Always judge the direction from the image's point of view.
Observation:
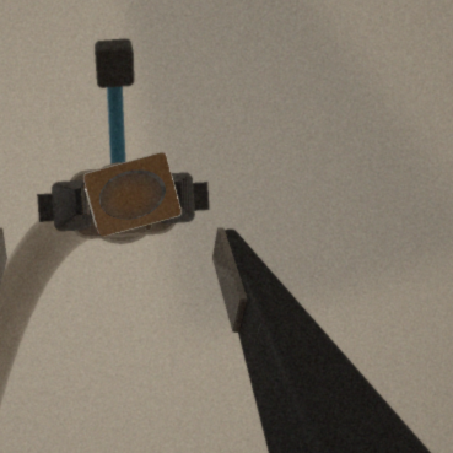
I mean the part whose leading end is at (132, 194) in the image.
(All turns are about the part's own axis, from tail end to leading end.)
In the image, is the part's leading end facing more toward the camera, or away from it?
toward
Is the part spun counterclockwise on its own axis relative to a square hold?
yes
